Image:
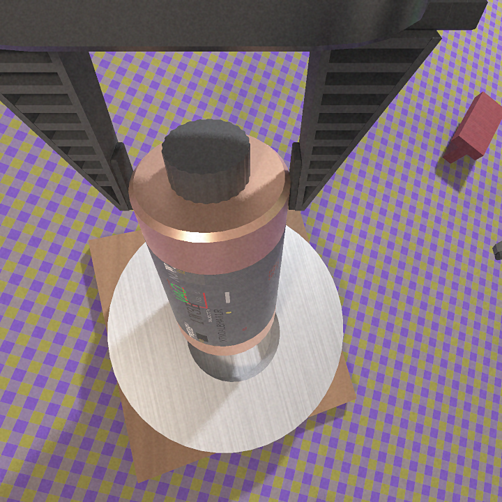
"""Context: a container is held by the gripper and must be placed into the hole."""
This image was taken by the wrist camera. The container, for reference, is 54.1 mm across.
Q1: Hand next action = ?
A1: Swing the container's rear end 12° right and 24° toward the bottom of the picture, pivoting on its leading end. Move the container 7.4 mm right and 12.4 mm toward the bottom of the picture. Then push it straight in.

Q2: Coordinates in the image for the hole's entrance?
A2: (234, 331)

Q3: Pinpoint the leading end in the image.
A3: (226, 309)

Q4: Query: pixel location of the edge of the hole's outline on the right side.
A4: (279, 331)

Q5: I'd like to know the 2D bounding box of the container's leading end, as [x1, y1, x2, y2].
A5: [180, 271, 270, 353]

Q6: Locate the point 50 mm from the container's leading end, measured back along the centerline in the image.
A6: (219, 257)

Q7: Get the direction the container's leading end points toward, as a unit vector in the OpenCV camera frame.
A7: [0.00, 0.59, 0.81]

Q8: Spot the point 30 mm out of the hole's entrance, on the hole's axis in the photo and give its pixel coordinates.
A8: (245, 332)

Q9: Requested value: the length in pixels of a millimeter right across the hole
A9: 1.7

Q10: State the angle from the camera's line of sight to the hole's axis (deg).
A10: 11°

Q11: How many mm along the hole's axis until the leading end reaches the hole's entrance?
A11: Can't tell exactly from nearly end-on: about 6 to 28 mm. A side view would help.

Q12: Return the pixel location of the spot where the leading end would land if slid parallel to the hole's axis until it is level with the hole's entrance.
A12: (222, 310)

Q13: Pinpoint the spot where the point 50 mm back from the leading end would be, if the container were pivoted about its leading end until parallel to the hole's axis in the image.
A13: (245, 302)
